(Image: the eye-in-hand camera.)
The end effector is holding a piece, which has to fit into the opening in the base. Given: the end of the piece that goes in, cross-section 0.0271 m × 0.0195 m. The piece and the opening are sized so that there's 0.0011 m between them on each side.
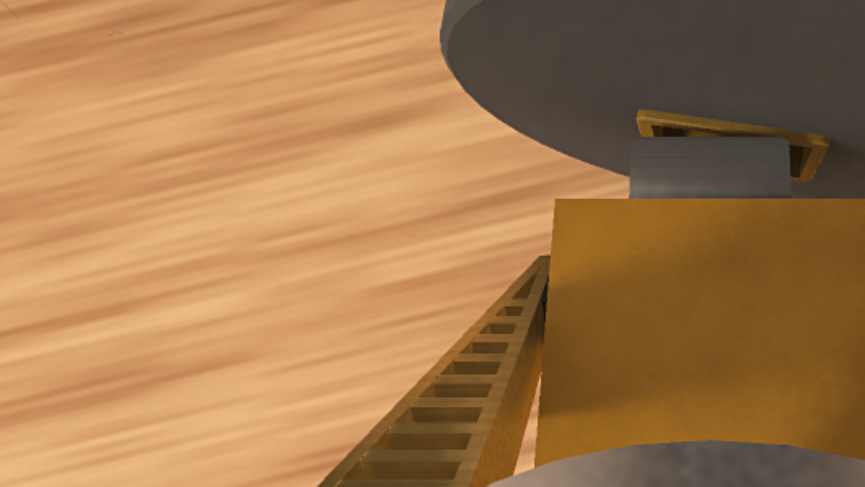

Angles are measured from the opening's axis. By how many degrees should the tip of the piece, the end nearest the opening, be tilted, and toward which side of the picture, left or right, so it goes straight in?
8° to the right
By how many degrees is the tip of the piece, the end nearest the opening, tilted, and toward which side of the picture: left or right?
8° to the left
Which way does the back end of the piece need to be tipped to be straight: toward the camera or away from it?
The back end needs to be tipped away from the camera.
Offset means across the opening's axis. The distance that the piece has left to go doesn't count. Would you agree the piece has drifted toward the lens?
Yes
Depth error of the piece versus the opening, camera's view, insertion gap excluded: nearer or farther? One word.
nearer
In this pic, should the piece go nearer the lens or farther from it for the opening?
Farther
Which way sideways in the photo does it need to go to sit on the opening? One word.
right
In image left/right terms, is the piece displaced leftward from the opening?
Yes
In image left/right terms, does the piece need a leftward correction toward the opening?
No
